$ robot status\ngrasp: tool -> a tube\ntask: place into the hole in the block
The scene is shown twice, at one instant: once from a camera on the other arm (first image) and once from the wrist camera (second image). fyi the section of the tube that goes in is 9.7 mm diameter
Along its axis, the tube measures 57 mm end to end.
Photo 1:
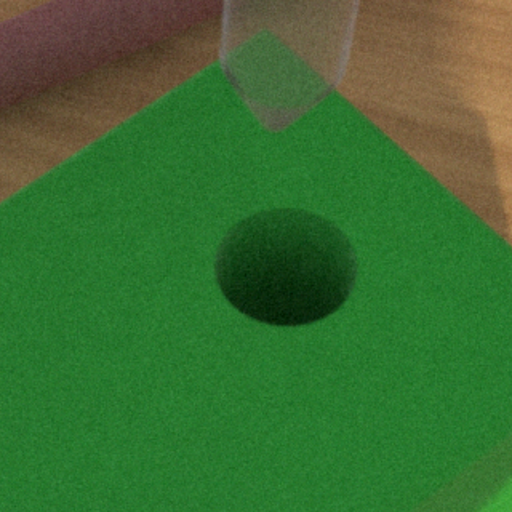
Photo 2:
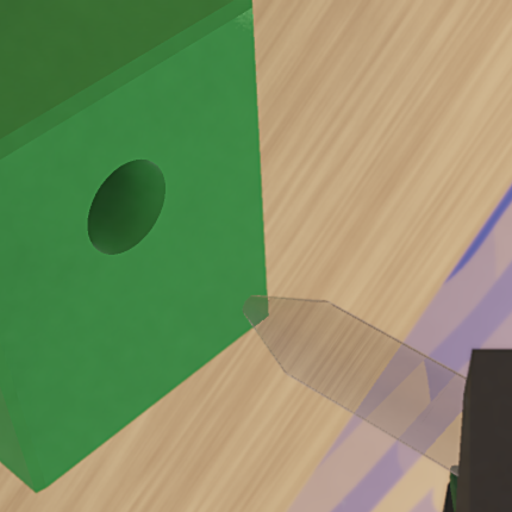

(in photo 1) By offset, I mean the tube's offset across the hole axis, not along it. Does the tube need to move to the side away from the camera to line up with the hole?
Yes
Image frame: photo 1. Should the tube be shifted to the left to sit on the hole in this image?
No
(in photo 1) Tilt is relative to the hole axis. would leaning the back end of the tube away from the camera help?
yes
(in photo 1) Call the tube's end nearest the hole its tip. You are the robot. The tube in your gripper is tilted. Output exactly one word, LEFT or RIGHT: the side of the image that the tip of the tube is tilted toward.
LEFT
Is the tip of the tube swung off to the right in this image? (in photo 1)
No.
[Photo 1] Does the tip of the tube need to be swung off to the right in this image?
Yes.
